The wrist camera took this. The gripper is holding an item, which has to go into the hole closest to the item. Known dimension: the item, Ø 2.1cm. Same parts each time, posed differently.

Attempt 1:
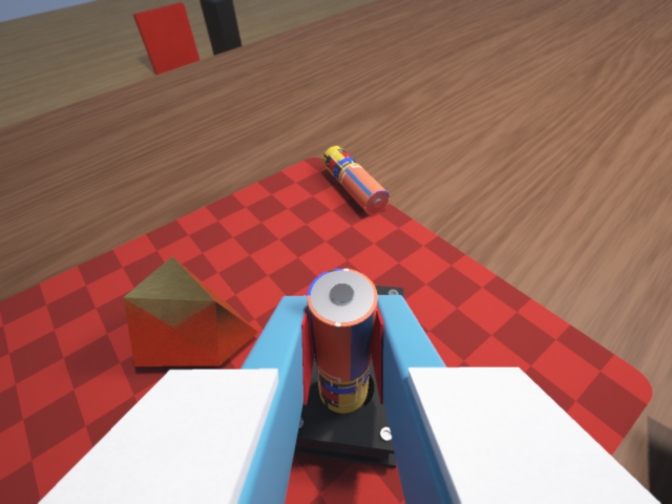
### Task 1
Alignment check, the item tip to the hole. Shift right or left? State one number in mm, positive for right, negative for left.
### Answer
3.1
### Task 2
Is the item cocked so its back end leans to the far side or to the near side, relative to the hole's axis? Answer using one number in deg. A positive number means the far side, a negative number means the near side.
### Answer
-2.1
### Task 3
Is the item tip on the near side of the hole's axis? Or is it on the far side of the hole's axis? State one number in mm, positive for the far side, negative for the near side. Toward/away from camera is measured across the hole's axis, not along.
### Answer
-1.9
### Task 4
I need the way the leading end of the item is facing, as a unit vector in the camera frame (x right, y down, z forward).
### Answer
[0.02, 0.67, 0.75]

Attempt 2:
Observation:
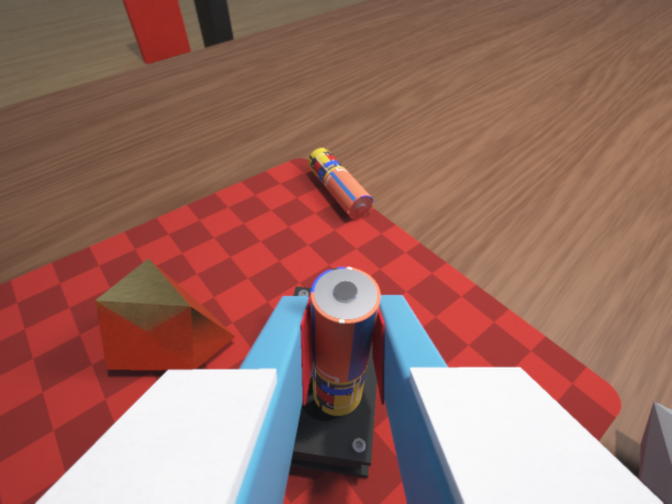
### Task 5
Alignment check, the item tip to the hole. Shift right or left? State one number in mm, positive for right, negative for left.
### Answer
-5.7
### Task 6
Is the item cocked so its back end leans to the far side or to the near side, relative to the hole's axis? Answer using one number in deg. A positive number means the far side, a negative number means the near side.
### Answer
0.1
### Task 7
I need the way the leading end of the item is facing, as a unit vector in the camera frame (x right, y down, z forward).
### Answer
[-0.03, 0.69, 0.73]

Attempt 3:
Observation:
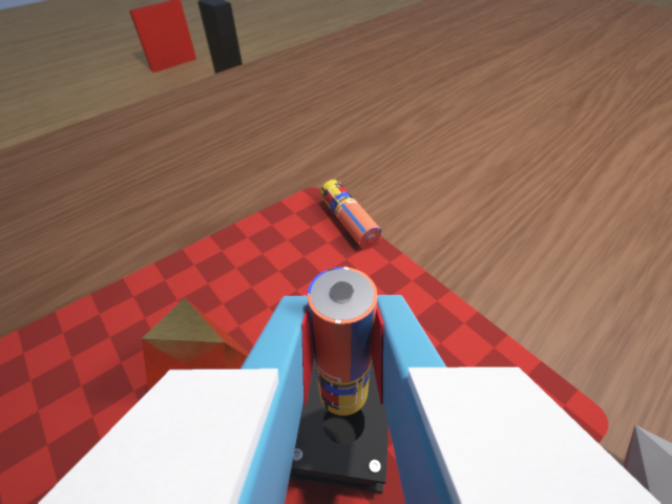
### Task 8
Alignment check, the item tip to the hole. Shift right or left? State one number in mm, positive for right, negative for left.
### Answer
0.0
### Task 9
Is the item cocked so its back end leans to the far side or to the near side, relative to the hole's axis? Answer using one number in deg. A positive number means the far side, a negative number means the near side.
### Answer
0.0
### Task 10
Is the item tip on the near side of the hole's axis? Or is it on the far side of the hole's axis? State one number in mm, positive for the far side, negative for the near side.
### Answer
0.0
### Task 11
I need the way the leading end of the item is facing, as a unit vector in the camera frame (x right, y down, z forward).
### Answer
[0.02, 0.68, 0.73]

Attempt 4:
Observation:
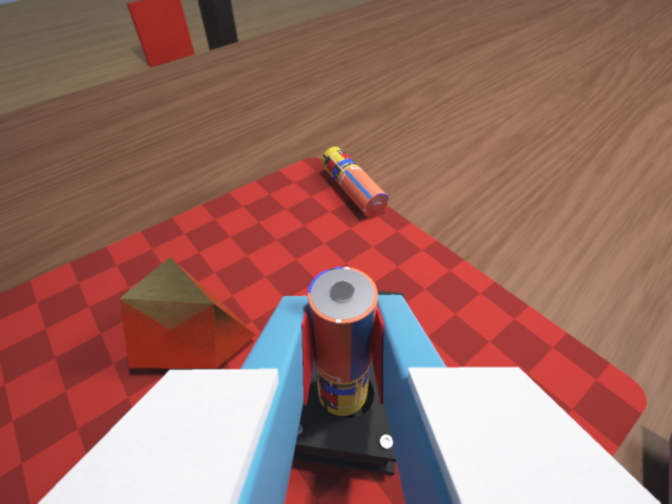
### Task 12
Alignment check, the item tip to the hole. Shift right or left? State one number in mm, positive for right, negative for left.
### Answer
3.1
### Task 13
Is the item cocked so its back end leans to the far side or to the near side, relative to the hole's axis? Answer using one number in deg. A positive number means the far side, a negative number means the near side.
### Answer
0.0
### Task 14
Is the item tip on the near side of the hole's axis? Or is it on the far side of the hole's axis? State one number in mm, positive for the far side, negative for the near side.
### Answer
-0.8
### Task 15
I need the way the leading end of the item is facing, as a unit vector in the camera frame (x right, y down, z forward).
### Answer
[0.01, 0.69, 0.73]

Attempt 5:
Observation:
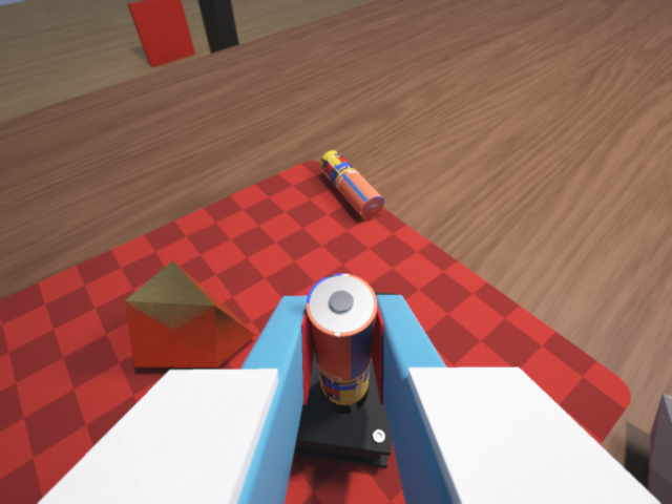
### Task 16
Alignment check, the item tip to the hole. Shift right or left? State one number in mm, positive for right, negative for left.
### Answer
0.0
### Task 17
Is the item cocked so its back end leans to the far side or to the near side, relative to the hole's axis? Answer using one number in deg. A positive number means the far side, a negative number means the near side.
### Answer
-6.4
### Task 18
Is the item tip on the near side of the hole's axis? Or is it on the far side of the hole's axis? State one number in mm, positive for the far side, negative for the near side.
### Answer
-0.1
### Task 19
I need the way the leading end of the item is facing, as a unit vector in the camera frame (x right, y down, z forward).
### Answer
[0.03, 0.60, 0.80]

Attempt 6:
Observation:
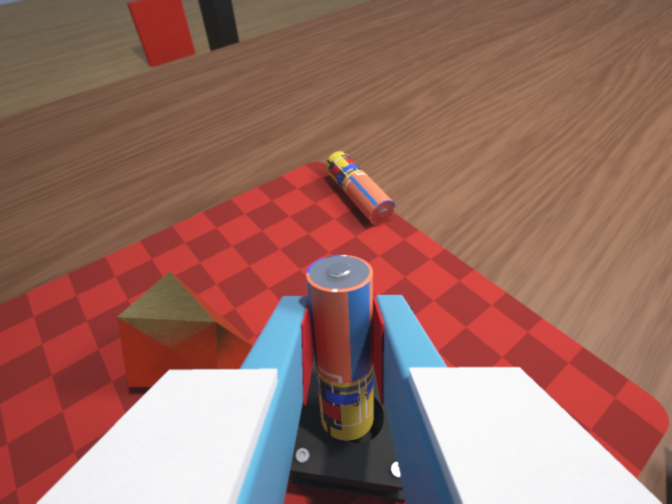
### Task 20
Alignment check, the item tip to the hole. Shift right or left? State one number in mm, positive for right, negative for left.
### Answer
4.5
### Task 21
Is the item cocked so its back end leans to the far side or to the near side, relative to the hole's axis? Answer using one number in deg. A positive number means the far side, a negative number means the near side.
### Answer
16.8
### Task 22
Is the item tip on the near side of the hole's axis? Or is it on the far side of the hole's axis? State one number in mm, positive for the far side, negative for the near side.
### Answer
-2.8
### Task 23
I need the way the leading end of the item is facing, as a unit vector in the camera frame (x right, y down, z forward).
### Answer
[0.05, 0.87, 0.50]

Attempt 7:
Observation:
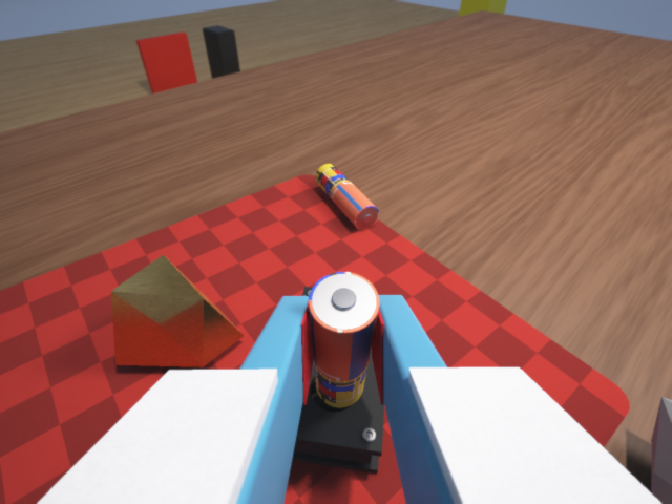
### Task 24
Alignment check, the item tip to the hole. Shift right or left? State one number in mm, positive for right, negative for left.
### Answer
-2.3
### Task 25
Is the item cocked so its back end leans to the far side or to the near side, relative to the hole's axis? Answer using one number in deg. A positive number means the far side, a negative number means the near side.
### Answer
-9.8
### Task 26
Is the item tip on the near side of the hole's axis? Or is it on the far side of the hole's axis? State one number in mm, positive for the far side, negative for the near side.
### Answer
0.7
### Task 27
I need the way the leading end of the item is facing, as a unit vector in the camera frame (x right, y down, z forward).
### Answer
[-0.01, 0.62, 0.78]
